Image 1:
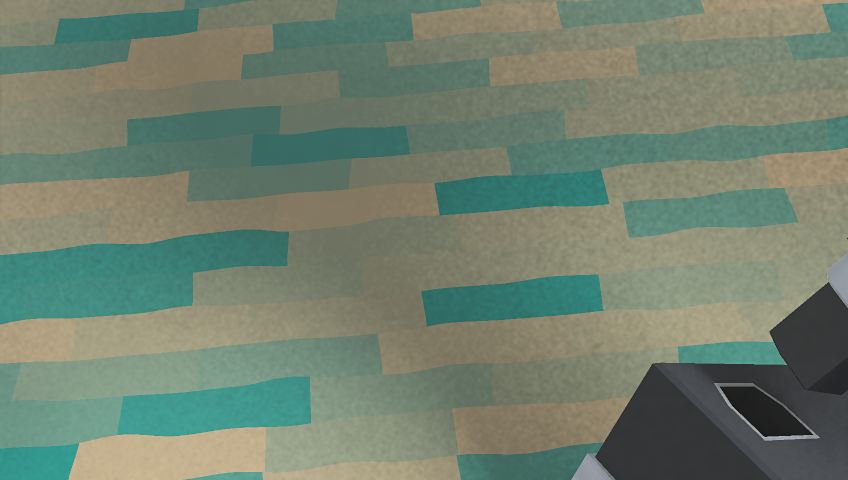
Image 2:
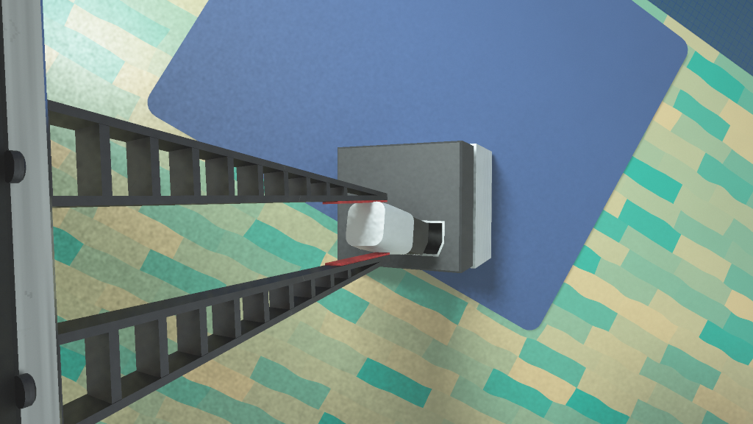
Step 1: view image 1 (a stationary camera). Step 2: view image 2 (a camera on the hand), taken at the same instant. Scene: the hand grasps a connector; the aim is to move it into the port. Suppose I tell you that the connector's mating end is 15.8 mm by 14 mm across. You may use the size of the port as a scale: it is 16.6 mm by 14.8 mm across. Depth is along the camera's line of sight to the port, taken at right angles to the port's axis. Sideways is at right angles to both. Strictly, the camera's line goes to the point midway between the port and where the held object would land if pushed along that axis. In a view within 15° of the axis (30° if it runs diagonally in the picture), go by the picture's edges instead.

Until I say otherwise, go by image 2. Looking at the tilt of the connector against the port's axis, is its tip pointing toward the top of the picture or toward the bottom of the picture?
down

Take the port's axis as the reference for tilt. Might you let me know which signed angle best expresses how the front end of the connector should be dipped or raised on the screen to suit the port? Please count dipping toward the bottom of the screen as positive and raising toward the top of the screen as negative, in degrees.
-16°

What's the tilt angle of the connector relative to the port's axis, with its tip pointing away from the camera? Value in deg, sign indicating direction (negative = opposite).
-5
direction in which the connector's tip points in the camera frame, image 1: [-0.64, 0.64, 0.41]
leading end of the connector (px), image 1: (801, 363)
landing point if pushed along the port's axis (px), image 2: (421, 237)

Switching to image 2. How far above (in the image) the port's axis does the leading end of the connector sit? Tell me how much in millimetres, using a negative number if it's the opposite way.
0.9

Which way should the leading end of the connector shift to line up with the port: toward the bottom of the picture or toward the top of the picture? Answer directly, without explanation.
down
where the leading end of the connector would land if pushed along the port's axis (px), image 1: (769, 411)

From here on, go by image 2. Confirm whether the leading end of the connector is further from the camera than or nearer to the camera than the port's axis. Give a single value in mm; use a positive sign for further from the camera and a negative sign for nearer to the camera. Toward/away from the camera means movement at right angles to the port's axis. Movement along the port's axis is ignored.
1.9

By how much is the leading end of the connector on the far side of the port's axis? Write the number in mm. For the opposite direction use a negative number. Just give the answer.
1.9
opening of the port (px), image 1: (762, 410)
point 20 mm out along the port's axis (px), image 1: (818, 327)

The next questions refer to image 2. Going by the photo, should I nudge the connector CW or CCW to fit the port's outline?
Nudge it 3° CW.

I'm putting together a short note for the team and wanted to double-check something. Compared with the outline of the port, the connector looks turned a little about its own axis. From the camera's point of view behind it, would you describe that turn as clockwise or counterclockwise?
Counterclockwise
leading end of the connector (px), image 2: (412, 239)
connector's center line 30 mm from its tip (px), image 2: (376, 227)
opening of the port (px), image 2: (425, 238)
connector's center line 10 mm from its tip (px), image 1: (842, 331)
